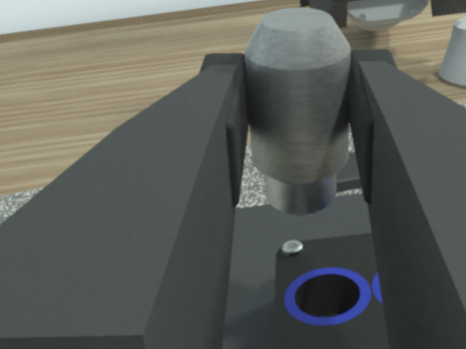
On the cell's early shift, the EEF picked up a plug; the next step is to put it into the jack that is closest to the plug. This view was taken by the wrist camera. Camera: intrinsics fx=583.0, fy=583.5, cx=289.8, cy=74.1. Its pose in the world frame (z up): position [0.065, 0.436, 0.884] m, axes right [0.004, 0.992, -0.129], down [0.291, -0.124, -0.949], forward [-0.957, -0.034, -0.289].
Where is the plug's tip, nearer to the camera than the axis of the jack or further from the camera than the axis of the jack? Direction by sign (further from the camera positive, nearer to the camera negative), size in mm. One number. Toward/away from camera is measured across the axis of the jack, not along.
-1.9

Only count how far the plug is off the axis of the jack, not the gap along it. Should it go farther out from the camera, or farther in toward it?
Farther out from the camera, 1.9 mm.

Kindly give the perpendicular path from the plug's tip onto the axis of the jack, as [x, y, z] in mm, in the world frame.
[-2.0, 3.5, 0.0]

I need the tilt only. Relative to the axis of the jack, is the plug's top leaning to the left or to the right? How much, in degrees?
5° right

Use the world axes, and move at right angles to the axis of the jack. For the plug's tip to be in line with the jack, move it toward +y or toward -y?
+y

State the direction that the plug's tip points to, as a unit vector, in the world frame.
[-0.14, -0.10, -0.99]

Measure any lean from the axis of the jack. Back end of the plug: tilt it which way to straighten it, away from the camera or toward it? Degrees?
Away from the camera, 8°

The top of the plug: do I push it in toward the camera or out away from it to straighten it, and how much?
Out away from the camera, 8 degrees
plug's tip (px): (300, 200)
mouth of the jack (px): (327, 294)
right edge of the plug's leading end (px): (325, 199)
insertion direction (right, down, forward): [0.13, 0.95, 0.29]
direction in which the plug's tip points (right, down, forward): [0.03, 0.91, 0.42]
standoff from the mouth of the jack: 30.9 mm
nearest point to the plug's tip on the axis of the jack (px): (314, 194)
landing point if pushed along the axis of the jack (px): (314, 300)
